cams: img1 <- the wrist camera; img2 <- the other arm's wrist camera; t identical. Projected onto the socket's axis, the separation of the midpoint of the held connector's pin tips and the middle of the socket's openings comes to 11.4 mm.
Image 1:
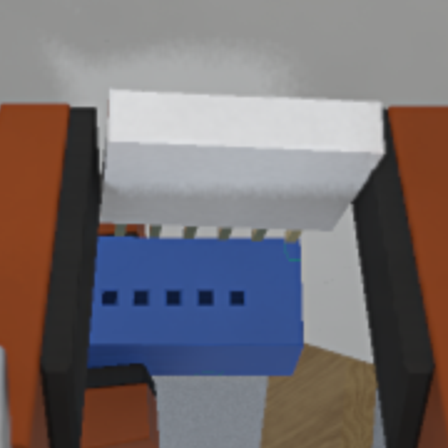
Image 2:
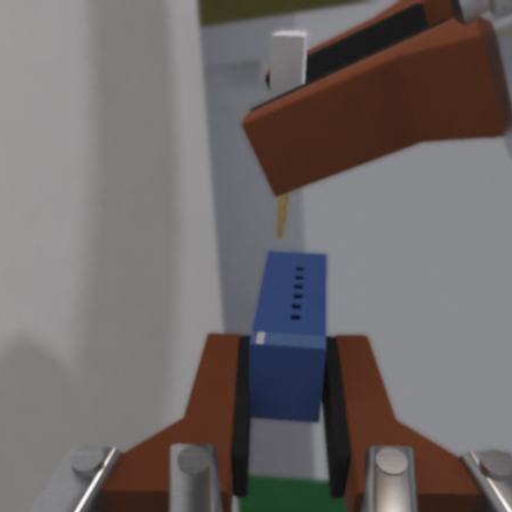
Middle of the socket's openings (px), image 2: (298, 290)
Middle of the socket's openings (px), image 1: (157, 297)
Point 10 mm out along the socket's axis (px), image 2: (300, 241)
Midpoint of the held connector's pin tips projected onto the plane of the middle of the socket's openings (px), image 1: (203, 267)
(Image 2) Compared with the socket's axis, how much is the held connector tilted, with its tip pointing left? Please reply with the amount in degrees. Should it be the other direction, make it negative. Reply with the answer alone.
1
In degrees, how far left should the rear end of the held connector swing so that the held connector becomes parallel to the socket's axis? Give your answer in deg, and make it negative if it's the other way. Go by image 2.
1
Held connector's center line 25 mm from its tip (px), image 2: (290, 67)
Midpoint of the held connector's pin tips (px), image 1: (205, 234)
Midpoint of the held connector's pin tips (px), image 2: (283, 220)
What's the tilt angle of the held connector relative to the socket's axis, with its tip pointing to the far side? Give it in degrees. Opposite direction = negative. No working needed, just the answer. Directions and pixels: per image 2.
-6
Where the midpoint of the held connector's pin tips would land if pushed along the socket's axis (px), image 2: (281, 276)
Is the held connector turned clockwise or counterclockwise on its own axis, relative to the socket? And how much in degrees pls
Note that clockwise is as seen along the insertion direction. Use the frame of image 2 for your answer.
0°
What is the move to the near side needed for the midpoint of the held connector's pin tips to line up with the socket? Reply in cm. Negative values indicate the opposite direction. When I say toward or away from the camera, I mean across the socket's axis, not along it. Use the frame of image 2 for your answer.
0.52
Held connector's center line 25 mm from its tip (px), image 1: (239, 142)
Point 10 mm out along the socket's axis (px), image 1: (155, 271)
